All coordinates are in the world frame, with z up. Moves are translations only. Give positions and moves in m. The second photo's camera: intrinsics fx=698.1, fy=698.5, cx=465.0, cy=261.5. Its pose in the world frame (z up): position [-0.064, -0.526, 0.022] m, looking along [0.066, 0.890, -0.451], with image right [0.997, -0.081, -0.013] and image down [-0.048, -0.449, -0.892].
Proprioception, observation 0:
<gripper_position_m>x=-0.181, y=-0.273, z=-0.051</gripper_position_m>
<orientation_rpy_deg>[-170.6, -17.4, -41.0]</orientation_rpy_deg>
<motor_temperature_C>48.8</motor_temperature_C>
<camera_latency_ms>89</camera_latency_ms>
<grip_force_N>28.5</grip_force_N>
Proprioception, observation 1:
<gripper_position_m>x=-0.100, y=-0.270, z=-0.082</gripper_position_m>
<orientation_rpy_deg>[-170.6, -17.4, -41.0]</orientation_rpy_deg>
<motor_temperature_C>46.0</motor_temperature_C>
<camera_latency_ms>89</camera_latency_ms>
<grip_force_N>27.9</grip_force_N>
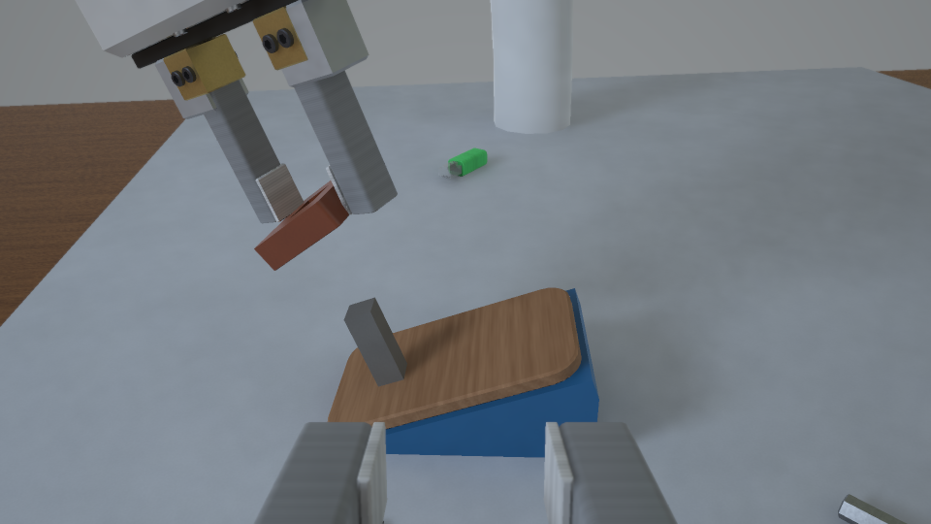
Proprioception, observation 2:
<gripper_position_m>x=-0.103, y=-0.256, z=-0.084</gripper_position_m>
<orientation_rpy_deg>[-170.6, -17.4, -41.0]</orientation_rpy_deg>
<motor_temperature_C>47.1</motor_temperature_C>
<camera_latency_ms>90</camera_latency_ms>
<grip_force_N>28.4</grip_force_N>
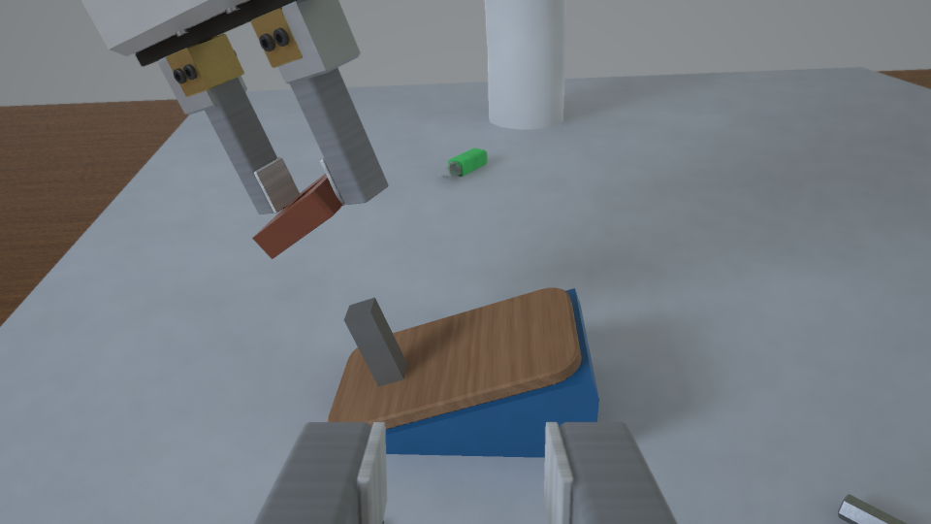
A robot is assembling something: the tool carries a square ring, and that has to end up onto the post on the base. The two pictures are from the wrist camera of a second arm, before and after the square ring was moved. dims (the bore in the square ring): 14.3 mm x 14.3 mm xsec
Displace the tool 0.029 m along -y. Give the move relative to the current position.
x=0.000, y=-0.029, z=0.000
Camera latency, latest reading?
90 ms
